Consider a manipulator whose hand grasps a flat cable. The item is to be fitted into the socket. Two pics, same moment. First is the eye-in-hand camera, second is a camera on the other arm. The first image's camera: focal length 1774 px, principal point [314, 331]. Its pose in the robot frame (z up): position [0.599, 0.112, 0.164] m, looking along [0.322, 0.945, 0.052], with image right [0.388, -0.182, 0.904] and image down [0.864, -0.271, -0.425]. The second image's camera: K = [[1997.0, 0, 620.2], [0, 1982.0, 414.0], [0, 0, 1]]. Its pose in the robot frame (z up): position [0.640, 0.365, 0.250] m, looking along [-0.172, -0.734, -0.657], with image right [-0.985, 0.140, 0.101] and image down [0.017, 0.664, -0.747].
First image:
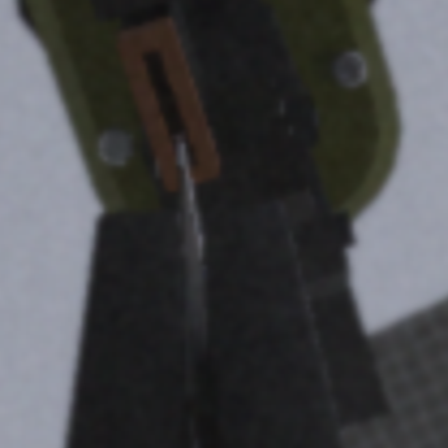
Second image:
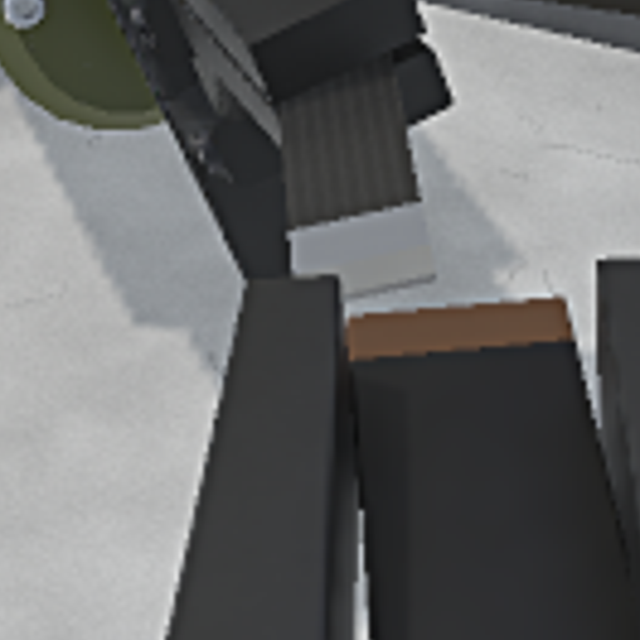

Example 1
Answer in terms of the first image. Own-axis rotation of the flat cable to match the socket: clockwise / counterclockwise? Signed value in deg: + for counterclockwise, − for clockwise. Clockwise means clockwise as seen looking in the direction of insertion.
8
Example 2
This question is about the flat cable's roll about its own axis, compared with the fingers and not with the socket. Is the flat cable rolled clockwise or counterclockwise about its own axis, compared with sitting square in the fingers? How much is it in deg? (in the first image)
7 deg counterclockwise
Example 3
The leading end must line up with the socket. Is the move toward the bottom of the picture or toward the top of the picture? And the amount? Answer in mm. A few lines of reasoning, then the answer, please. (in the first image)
Leading end at [188, 188], socket at [169, 109]
Gap along the axis ≈ 6.7 mm
Pushed straight in, it lands at [187, 169]
Its miss has a component of 60.1 px toward the bottom of the picture
Scale that way ≈ 11.24 px/mm
Offset = 60.1 / 11.24 = 5.3 mm
Answer: 5.3 mm up
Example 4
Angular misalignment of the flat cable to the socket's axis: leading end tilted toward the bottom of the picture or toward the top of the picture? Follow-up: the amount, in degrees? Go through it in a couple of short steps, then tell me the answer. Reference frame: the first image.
Leading end at [188, 188]
50 mm back along its center line: [201, 417]
If it were straight, that would be at [202, 394]
The difference has a component of 23.1 px toward the bottom of the picture
At about 16.1 px/mm, that's 23.1 / 16.1 = 1.4 mm
Its tail end leans asin(1.4 / 50) = 2° that way, so its leading end points toward the top of the picture
Answer: 2 deg up
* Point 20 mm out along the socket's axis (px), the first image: [170, 162]
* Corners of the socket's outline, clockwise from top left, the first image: [140, 55], [158, 49], [197, 163], [179, 169]
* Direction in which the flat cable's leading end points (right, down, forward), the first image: [-0.08, -0.34, 0.94]
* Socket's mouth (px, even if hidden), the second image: [458, 338]
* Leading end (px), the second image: [366, 293]
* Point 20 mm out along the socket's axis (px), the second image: [435, 187]
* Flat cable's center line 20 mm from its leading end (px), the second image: [346, 154]
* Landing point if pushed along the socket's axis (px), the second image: [371, 348]
